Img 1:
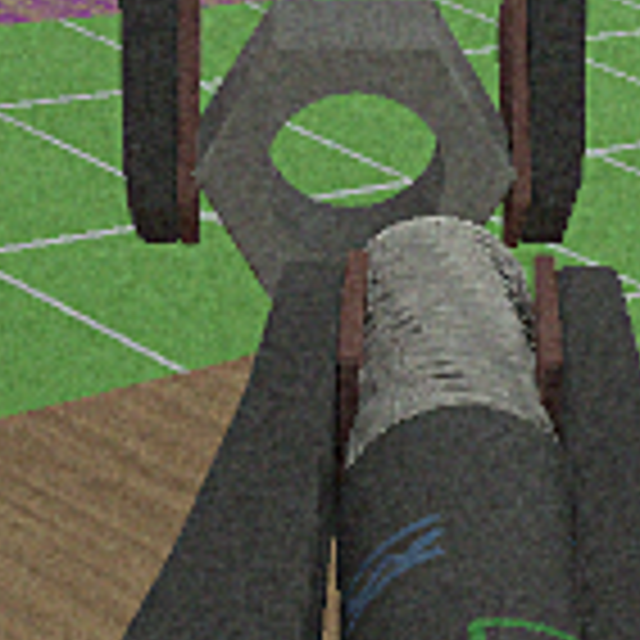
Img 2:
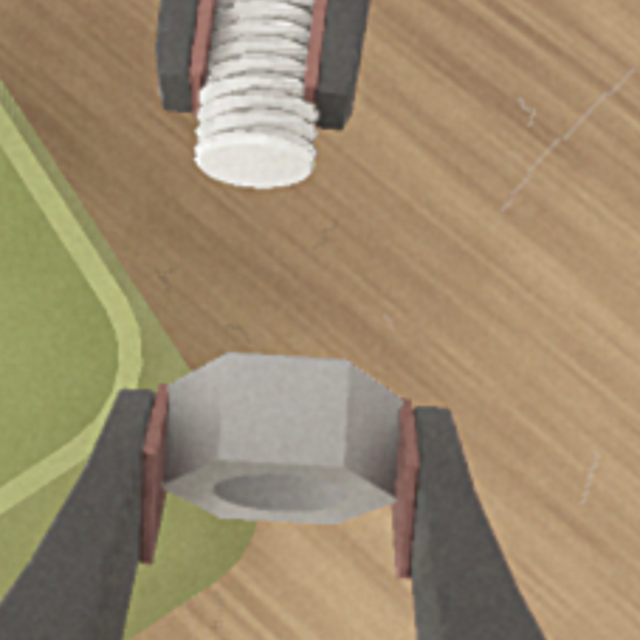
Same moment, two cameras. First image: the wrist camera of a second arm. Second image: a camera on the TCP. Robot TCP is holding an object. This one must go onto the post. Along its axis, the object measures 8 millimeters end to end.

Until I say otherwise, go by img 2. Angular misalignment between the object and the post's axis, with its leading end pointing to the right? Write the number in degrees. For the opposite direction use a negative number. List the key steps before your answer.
Leading end at [285, 389]
10 mm back along its center line: [278, 512]
If it were straight, that would be at [277, 514]
The difference has a component of 0.4 px to the right
At about 13.0 px/mm, that's 0.4 / 13.0 = 0.0 mm
Its tail end leans asin(0.0 / 10) = 0° that way
=> 0

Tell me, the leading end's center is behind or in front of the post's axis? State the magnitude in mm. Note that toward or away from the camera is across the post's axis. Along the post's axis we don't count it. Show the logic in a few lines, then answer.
Img 2: leading end at [285, 389], post at [254, 165]
Img 1: leading end at [355, 178], post at [434, 302]
Let g be the gap along the axis, d the offset away from img 2's camera, and s the offset to the right in img 2
s ≈ 3.6 mm
In img 2 it looks 17.3 mm out along the axis: 0.92 g + 0.38 d = 17.3
In img 1 it looks 7.6 mm out along the axis: 0.35 g - 0.93 d + 0.12 s = 7.6
Solving: g = 19.0 mm, d = -0.5 mm
=> in front, 0.5 mm

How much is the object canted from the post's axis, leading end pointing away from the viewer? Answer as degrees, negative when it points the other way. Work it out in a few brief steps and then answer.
Leading end at [285, 389]
10 mm back along its center line: [278, 512]
If it were straight, that would be at [277, 514]
The difference has a component of 1.5 px toward the viewer
At about 2.84 px/mm, that's 1.5 / 2.84 = 0.5 mm
Its tail end leans asin(0.5 / 10) = 3° that way, so its leading end points away from the viewer
=> +3

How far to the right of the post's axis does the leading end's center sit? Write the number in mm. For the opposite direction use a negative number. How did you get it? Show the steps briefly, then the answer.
Leading end at [285, 389], post at [254, 165]
Gap along the axis ≈ 18.9 mm
Pushed straight on, it lands at [299, 166]
Its miss has a component of 44.4 px to the right
Scale that way ≈ 12.3 px/mm
Offset = 44.4 / 12.3 = 3.6 mm
=> +3.6
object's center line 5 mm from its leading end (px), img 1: [353, 147]
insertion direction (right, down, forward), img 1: [0.05, 0.32, -0.95]
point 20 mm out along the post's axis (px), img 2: [238, 401]
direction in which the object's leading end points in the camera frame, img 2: [0.06, -0.94, 0.34]
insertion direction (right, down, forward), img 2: [0.06, -0.96, 0.29]
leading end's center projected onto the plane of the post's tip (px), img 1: [363, 293]

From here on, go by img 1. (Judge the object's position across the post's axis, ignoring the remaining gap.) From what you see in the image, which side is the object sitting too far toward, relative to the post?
The left

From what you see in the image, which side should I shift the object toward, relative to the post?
The right
